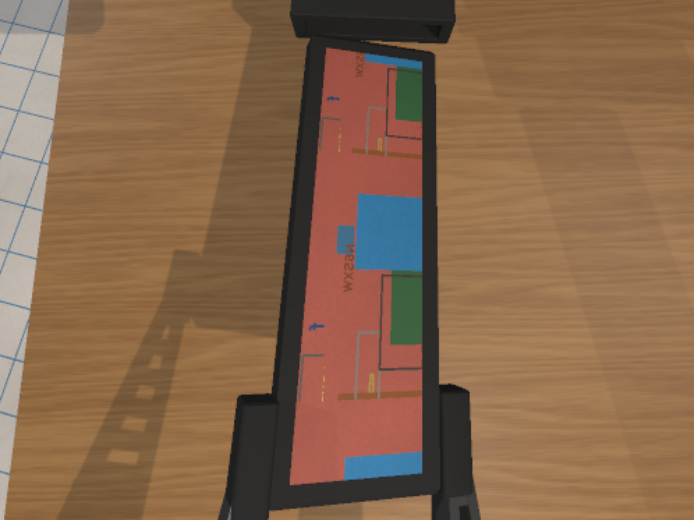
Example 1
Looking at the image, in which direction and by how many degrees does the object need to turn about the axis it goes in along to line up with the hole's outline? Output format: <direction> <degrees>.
counterclockwise 16

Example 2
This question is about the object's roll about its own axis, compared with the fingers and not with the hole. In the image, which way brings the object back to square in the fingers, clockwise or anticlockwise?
clockwise

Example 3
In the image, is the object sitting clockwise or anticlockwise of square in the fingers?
anticlockwise

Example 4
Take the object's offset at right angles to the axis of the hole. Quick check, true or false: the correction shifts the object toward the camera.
True

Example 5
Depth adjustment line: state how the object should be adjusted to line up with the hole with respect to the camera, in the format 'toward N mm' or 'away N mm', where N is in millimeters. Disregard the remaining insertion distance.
toward 9 mm

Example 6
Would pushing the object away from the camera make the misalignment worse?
Yes
